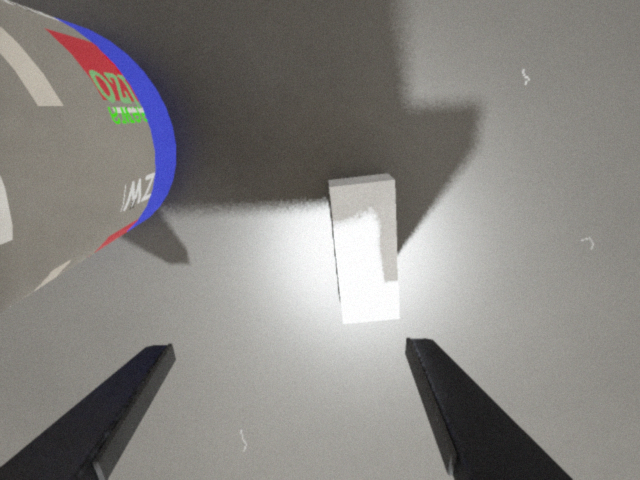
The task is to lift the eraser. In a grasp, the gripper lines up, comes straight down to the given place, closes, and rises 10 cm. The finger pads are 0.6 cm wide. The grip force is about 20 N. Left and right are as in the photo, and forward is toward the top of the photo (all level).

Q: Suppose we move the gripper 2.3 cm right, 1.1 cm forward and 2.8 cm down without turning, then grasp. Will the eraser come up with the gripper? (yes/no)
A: yes

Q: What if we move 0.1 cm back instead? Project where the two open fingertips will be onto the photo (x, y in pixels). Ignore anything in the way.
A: (175, 353) and (405, 347)
